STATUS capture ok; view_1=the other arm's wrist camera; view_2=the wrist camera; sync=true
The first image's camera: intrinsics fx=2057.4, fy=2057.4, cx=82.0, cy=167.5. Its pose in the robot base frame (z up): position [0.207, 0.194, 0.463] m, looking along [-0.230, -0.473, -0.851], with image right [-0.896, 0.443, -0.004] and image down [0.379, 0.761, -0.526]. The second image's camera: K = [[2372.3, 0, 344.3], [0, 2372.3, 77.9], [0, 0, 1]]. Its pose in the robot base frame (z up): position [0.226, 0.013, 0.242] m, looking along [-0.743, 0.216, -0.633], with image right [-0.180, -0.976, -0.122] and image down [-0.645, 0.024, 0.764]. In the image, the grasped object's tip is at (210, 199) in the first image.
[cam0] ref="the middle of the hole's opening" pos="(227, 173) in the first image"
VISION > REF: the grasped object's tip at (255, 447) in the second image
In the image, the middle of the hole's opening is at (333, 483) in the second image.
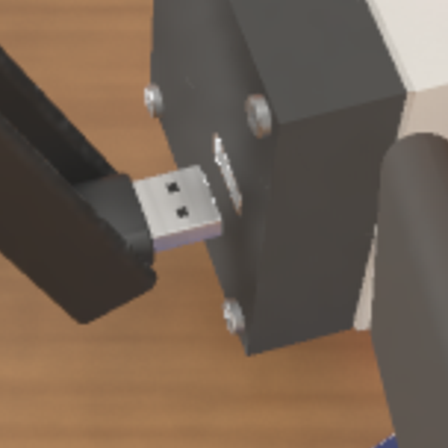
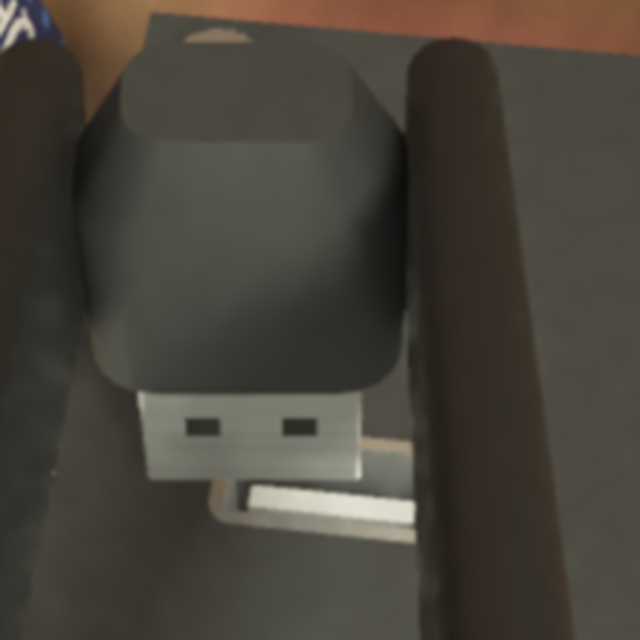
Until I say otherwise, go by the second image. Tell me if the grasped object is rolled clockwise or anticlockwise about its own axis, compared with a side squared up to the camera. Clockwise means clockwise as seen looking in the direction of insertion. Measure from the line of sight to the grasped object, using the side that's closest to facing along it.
Clockwise

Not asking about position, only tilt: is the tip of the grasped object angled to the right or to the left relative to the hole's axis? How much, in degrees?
0°

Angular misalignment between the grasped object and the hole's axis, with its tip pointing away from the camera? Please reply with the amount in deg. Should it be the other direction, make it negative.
-1

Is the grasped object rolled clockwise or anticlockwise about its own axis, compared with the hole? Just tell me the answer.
Anticlockwise

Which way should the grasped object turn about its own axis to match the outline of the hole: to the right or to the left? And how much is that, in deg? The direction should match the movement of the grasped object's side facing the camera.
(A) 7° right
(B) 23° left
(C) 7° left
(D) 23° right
C
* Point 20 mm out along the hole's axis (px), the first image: (111, 202)
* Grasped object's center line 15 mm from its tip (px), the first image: (123, 222)
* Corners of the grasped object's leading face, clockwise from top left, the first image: (199, 163), (222, 219), (222, 235), (199, 180)
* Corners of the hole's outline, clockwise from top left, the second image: (234, 436), (443, 457), (435, 532), (221, 509)
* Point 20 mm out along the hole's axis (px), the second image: (330, 288)
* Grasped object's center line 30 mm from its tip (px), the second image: (237, 109)
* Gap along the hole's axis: 4 mm
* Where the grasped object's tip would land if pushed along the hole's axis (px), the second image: (257, 485)
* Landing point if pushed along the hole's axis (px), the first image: (235, 193)
